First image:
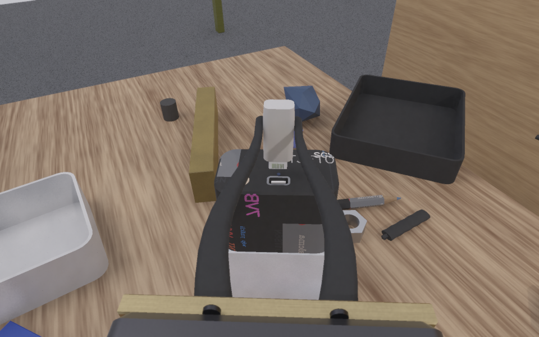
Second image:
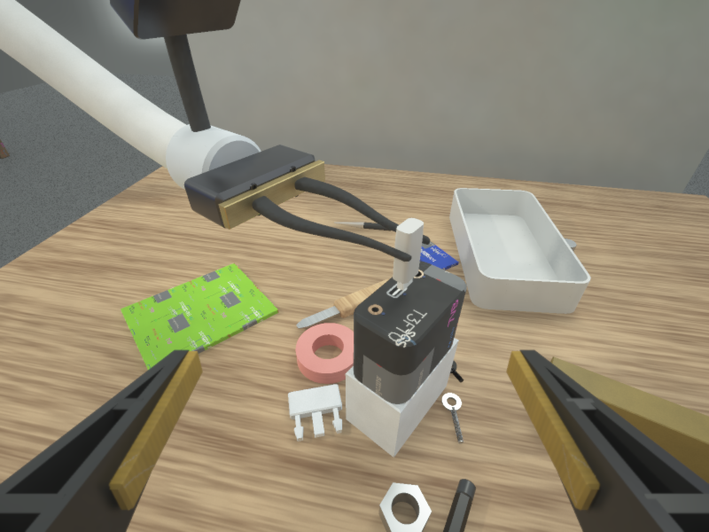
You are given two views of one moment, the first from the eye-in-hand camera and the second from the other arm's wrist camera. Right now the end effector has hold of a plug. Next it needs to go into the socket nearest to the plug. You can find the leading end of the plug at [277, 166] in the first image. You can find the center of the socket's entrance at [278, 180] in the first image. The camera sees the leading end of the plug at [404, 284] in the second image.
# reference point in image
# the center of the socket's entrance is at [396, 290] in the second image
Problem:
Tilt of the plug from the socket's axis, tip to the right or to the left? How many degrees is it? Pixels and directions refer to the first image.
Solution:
Left, 1 degree

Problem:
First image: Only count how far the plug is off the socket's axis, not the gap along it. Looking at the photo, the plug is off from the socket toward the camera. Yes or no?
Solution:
No

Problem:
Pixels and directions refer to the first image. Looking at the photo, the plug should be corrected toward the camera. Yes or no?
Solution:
Yes
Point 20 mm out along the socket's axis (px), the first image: [278, 152]
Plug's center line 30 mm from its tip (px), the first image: [278, 121]
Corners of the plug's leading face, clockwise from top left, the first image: [269, 163], [286, 164], [286, 169], [268, 169]
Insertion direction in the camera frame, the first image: [0.03, 0.77, 0.64]
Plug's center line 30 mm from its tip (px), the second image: [408, 241]
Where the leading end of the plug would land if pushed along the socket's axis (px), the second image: [403, 293]
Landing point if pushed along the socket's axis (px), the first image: [277, 175]
